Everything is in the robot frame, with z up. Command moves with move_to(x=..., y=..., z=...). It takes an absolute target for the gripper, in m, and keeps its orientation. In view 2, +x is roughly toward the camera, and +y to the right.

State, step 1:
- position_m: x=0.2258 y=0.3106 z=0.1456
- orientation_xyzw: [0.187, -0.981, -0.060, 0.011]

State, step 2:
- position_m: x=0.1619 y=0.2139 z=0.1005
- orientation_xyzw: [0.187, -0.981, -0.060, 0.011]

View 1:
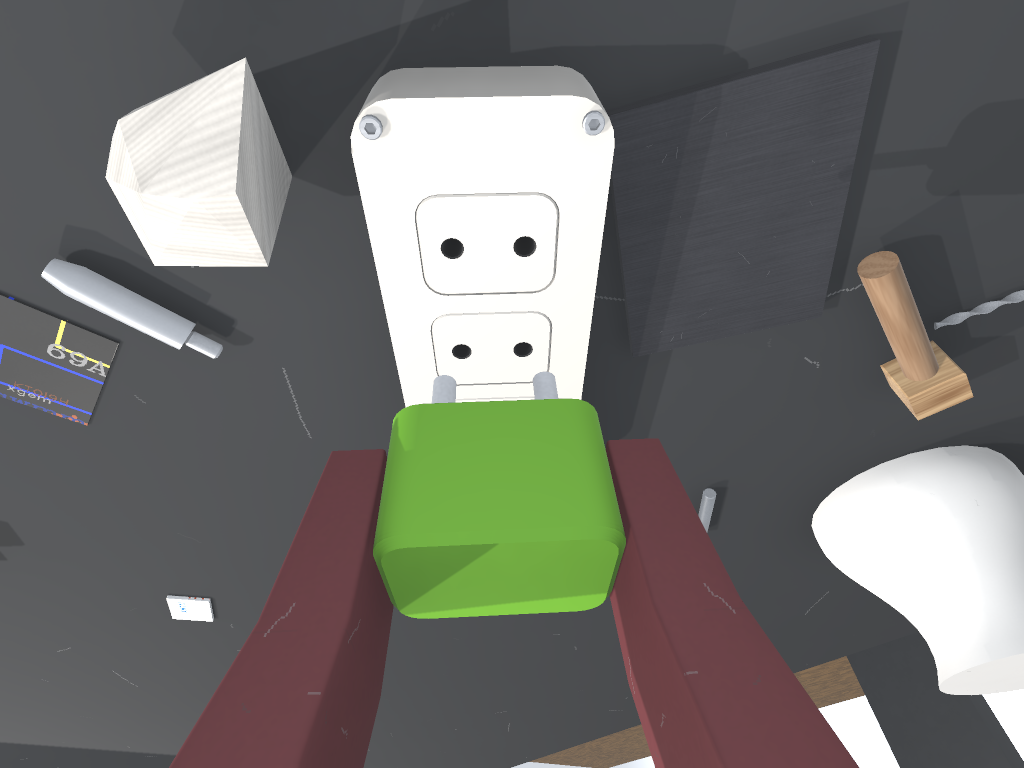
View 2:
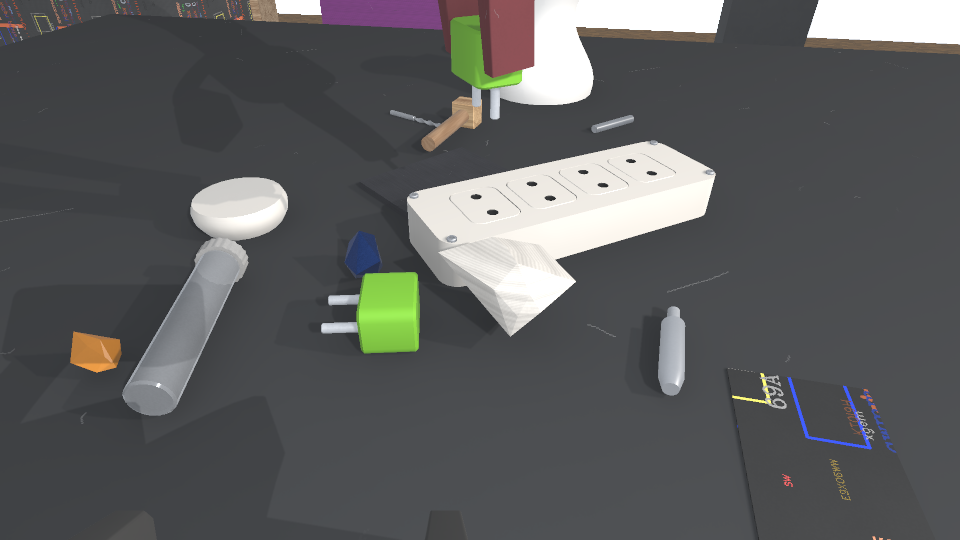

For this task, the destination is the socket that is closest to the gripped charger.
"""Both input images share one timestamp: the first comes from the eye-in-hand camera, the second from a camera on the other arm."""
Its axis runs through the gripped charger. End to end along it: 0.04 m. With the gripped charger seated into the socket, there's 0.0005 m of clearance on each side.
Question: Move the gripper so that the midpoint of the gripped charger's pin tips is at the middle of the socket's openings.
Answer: move_to(x=0.1622, y=0.2140, z=0.0504)
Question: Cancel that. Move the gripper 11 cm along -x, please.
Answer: move_to(x=0.0519, y=0.2139, z=0.1005)
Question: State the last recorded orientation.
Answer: [0.187, -0.981, -0.060, 0.011]
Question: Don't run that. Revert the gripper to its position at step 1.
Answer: move_to(x=0.2258, y=0.3106, z=0.1456)
